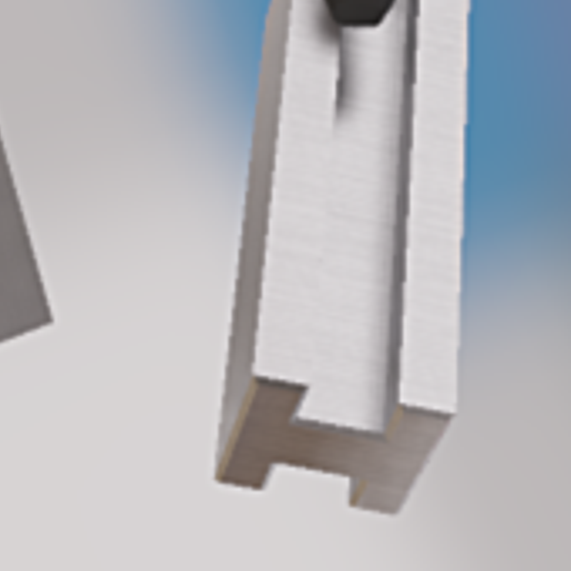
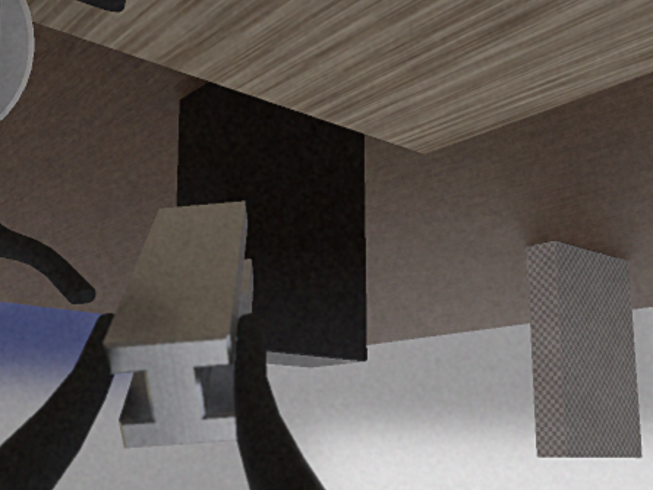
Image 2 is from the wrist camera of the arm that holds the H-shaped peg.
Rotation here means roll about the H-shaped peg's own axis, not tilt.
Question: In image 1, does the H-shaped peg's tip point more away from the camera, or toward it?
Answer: toward

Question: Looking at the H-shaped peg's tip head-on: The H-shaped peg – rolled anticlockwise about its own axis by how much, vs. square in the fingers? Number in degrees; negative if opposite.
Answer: -5
